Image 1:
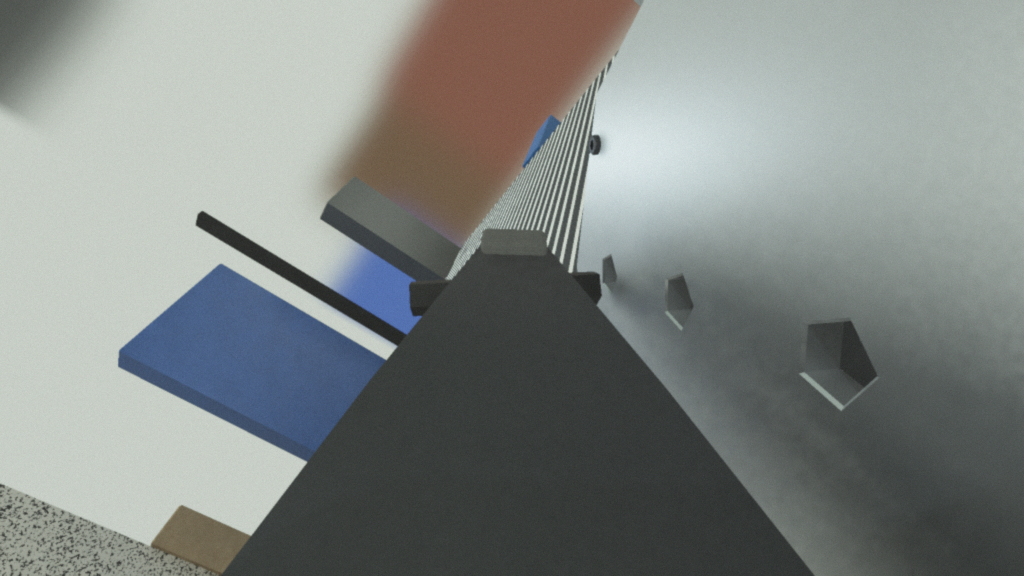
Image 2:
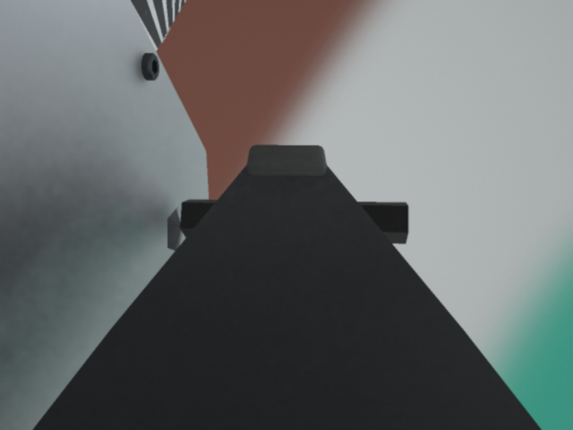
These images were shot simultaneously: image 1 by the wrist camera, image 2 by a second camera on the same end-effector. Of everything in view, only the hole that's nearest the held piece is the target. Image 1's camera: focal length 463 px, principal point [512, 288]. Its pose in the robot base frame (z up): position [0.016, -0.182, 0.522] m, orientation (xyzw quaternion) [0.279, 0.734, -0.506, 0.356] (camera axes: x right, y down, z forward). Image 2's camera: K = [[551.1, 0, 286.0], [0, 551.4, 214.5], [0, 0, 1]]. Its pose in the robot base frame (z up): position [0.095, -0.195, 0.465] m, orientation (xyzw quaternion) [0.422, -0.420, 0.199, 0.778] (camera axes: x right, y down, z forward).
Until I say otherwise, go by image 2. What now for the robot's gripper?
Swing the held piece's back end 2.5° down in the image and 2.7° towards the camera, pivoting on its tip. Roll it 16.9° counterclockwise, as seen from its back end. Move the held piece 3 mm down in the image and 2 mm away from the camera. Then push it straight in.
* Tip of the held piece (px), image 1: [596, 287]
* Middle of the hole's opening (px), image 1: [608, 273]
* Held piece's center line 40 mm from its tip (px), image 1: [425, 297]
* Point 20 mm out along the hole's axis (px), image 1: [525, 279]
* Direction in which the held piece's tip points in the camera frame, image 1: [0.99, -0.06, 0.09]
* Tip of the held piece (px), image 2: [185, 218]
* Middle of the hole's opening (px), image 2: [175, 230]
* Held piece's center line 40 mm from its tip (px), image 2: [389, 221]
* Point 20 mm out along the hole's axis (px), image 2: [271, 237]
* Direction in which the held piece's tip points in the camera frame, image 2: [-0.99, -0.02, 0.12]
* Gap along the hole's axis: 3 mm
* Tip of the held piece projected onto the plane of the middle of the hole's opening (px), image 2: [173, 217]
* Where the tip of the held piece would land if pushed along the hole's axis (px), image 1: [607, 286]
